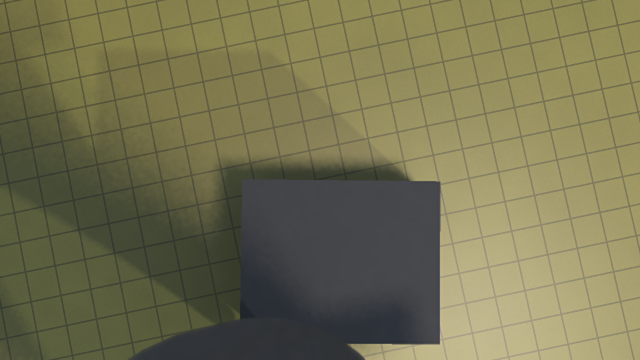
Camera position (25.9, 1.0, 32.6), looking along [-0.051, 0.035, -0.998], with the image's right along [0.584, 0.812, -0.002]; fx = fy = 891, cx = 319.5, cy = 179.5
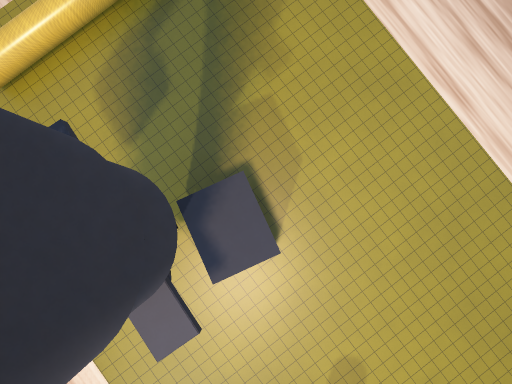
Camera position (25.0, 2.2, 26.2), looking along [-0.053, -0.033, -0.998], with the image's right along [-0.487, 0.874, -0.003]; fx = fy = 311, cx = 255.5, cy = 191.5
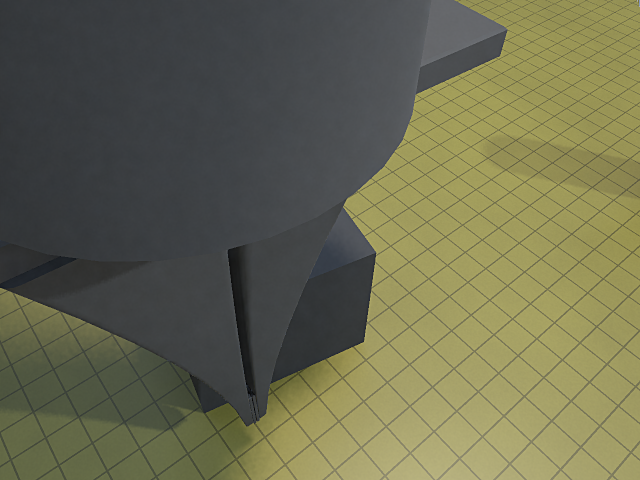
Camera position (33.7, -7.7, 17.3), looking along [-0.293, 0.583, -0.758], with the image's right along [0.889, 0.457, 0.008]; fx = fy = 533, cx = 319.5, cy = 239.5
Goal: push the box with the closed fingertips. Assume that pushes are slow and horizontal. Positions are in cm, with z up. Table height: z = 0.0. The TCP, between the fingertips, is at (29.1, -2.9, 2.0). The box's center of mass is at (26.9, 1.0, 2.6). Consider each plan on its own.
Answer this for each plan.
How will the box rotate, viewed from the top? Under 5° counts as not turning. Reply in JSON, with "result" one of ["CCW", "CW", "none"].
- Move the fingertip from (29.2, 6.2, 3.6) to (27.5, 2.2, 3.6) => {"result": "none"}
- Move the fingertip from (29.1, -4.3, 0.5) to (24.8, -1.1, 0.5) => {"result": "CW"}
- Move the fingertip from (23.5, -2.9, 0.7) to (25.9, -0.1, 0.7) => {"result": "none"}
